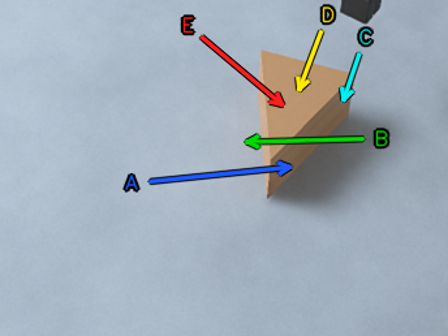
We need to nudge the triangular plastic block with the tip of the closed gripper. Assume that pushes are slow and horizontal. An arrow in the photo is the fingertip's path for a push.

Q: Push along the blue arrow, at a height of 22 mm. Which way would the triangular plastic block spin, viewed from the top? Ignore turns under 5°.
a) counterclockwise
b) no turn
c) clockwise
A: a
